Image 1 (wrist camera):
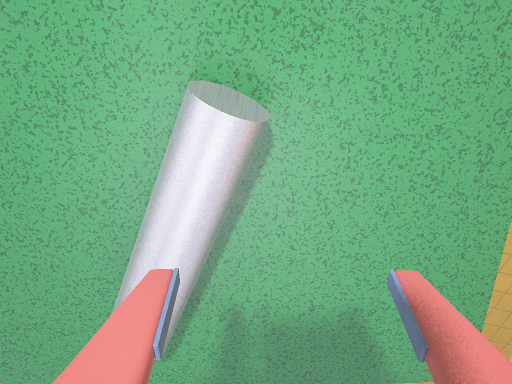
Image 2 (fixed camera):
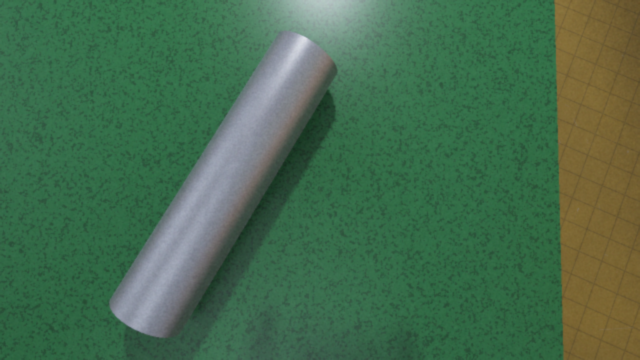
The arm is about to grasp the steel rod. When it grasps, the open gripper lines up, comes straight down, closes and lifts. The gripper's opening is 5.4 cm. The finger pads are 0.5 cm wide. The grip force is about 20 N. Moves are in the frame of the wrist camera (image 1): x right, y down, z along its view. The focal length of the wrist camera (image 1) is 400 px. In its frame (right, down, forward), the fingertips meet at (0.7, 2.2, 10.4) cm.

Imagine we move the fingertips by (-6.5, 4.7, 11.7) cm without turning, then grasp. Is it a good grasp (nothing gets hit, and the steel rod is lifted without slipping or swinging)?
No.
